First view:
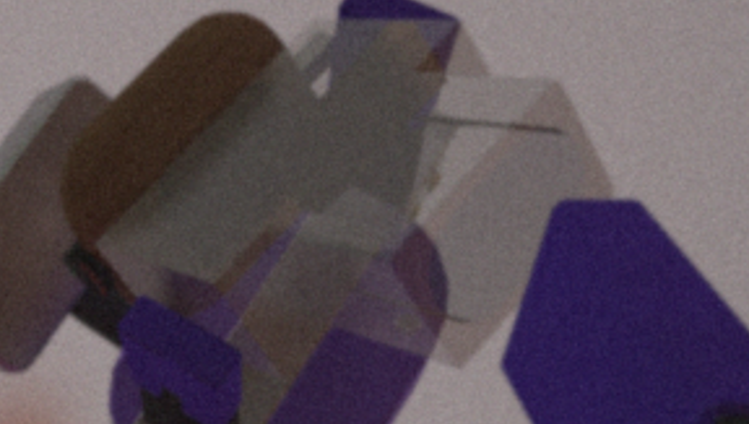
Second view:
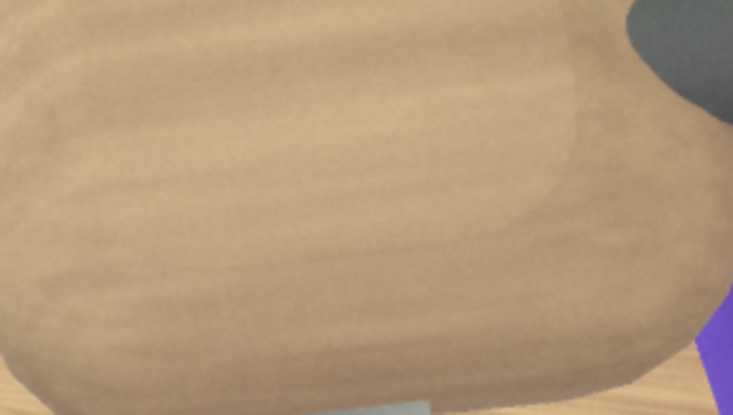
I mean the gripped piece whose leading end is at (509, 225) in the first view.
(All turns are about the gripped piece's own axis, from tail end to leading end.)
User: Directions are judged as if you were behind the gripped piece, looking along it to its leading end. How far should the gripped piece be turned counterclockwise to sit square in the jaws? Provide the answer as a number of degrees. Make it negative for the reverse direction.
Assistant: -7
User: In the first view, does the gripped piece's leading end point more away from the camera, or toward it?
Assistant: toward
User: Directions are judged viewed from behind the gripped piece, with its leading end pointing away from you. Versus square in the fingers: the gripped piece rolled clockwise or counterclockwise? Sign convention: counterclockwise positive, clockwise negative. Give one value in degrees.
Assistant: 7
